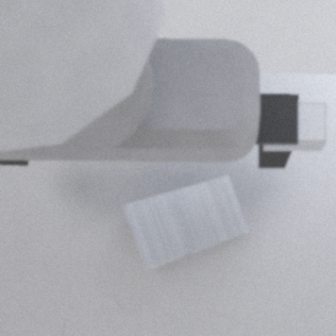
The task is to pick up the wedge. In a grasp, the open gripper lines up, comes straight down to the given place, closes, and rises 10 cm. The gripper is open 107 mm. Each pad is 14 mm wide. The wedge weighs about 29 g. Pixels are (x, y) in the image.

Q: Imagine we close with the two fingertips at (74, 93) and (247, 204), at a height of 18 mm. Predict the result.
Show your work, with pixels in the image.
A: Way in: clear.
Between the pads: nothing. They close 4 mm short of it.
Answer: The fingers miss it, and close on air.
